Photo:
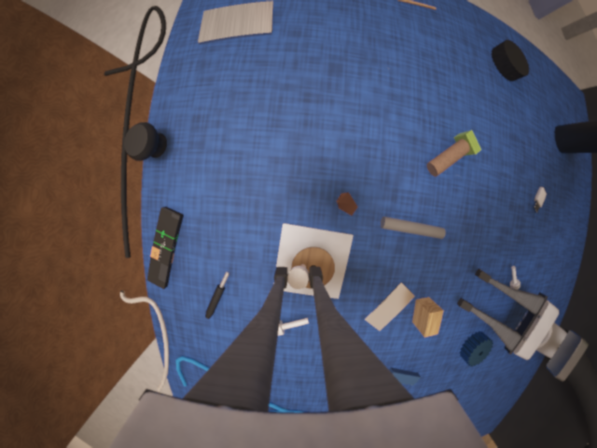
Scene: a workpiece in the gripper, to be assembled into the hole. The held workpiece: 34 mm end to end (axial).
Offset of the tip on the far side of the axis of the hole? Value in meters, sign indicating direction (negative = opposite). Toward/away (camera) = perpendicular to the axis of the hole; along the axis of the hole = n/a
-0.0027
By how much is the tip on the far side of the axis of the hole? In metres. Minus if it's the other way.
-0.0027
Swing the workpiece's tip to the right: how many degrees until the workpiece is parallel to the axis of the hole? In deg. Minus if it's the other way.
-6.3
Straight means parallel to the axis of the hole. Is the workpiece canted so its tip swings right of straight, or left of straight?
Right
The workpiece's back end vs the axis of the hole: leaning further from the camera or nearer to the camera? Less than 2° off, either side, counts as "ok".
nearer
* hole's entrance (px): (313, 268)
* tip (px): (302, 267)
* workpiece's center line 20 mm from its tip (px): (300, 273)
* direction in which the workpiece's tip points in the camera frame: [0.12, -0.06, 0.99]
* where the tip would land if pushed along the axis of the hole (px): (302, 266)
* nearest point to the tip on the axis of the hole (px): (313, 269)
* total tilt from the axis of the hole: 9.0°
